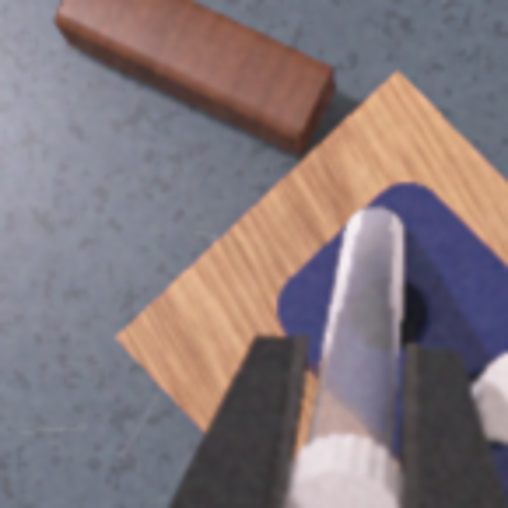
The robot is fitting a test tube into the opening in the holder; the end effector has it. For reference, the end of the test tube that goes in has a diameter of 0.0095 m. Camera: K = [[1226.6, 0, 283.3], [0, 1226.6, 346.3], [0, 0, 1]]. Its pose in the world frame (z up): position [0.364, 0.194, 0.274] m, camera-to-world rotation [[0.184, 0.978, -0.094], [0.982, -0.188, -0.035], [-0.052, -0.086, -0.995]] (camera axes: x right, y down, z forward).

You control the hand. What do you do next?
Swing the test tube's top 3 degrees right and 28 degrees up in the image, pivoting on its tip. Move the test tube 2.5 mm right and 12.7 mm down in the image. Then push it straight in.

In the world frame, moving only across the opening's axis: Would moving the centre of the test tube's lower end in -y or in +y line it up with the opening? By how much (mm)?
+y, 0.1 mm

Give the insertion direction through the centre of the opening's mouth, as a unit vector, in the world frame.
[0.00, 0.00, -1.00]

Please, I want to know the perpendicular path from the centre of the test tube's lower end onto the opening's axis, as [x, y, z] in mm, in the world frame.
[12.9, 0.1, 0.0]

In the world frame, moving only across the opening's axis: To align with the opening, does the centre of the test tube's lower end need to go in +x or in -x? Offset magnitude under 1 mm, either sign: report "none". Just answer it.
+x

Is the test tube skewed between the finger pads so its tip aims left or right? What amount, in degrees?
right, 1 degree
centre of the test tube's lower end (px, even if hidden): (375,234)
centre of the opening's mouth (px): (390,313)
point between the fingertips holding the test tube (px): (355,360)
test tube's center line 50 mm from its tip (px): (360,360)
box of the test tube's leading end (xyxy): [348, 208, 401, 258]
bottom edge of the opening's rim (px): (390,349)
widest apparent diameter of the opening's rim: 74 px
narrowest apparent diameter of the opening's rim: 73 px
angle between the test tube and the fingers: 5 degrees
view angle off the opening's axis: 7 degrees

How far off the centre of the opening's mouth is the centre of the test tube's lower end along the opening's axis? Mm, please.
Hard to tell when looking along the axis: roughly 0 to 20 mm. A look from the side would settle it.
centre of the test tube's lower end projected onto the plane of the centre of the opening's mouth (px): (374,236)
